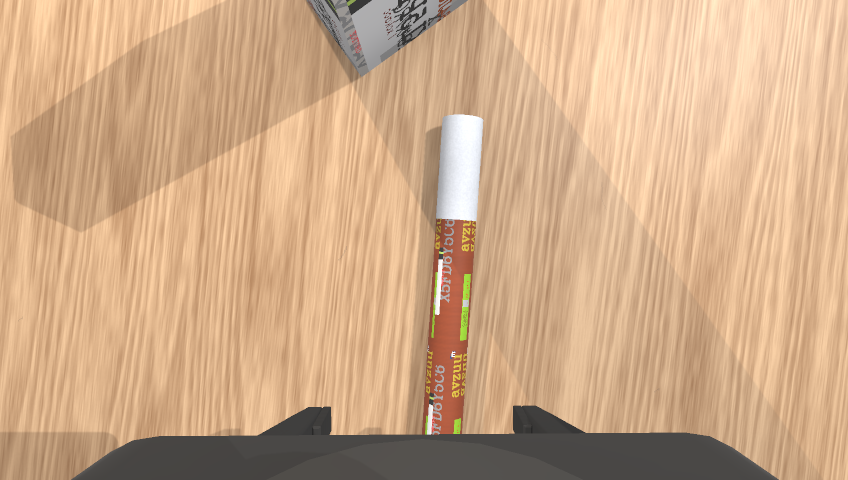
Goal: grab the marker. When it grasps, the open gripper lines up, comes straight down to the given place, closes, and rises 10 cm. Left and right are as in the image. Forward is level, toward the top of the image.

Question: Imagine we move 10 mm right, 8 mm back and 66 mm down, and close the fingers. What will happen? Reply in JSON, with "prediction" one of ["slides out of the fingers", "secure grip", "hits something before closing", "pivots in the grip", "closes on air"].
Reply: {"prediction": "secure grip"}

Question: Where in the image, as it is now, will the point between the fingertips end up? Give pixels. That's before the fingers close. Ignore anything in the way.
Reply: [445, 376]

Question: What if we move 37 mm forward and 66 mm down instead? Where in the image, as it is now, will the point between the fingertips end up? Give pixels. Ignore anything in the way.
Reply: [421, 266]

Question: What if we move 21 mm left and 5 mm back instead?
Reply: [345, 437]

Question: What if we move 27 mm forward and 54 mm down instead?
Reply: [421, 292]

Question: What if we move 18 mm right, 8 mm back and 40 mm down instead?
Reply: [474, 397]
